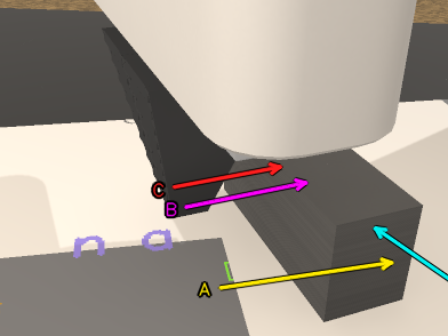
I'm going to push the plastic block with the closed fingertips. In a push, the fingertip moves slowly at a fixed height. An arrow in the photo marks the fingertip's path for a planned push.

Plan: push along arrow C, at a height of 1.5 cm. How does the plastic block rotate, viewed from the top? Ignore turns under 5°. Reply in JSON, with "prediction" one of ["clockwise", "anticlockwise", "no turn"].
{"prediction": "clockwise"}
